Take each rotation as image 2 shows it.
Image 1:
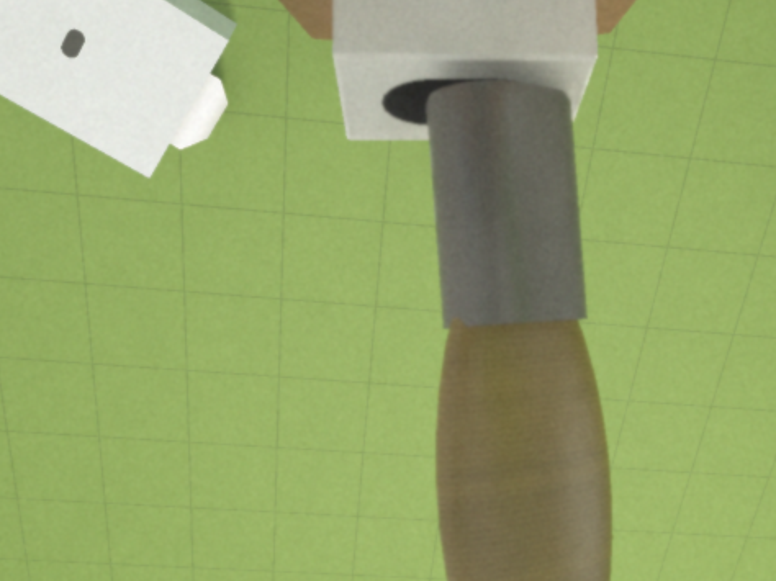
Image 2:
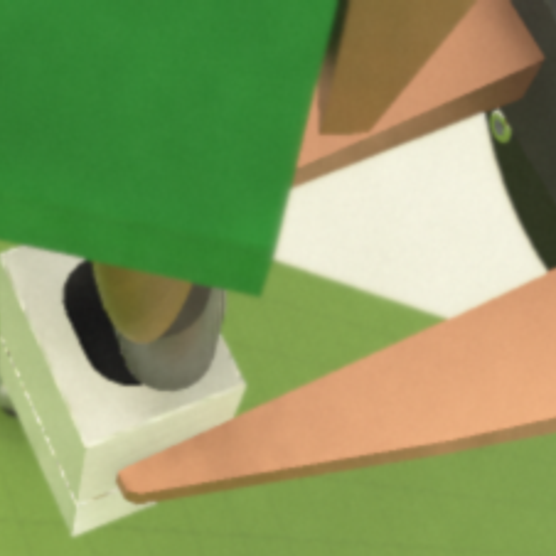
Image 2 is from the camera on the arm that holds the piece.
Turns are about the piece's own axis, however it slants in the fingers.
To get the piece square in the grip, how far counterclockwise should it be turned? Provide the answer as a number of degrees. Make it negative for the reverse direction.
15
